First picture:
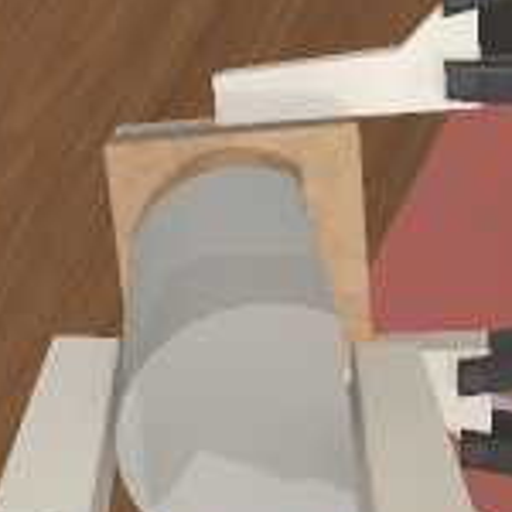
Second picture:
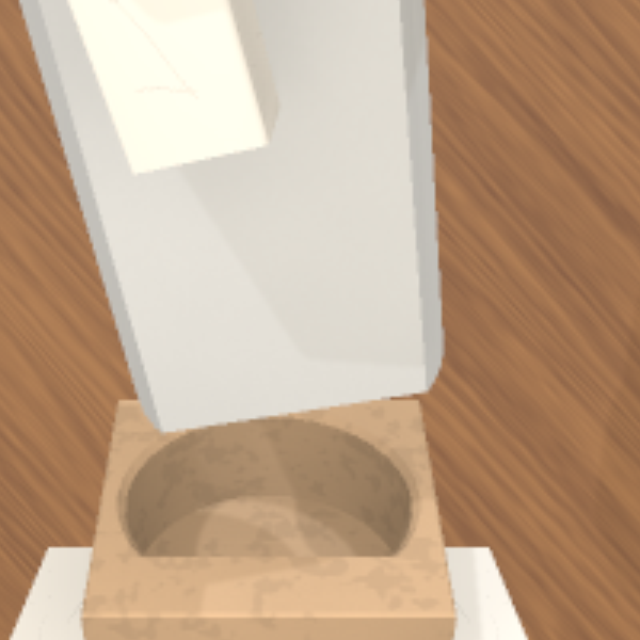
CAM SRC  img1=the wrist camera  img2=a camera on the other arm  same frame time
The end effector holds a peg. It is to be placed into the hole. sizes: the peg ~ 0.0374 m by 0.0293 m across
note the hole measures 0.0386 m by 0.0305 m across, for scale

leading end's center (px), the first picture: (242, 276)
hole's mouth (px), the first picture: (242, 258)
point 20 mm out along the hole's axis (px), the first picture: (242, 287)
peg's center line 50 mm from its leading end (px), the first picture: (265, 431)
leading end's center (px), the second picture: (287, 358)
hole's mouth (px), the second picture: (268, 495)
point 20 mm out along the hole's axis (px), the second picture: (268, 369)
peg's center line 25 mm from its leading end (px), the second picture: (253, 165)
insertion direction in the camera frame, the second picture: [0.00, 0.74, 0.67]
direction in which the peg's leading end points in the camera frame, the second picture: [0.15, 0.70, 0.70]
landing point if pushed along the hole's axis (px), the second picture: (285, 495)
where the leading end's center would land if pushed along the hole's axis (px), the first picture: (242, 246)

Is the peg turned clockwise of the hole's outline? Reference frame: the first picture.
No.

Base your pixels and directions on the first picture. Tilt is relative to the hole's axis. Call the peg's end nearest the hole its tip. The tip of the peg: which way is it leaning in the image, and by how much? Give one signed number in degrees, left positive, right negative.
3.5°

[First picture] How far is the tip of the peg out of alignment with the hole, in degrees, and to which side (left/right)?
3.5 degrees, left

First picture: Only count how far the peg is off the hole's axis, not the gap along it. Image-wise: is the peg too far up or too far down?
Too far up

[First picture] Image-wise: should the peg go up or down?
Down

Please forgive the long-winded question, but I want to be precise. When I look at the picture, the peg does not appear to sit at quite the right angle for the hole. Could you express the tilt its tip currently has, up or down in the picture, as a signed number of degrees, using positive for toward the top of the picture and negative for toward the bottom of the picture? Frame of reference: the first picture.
+8.6°
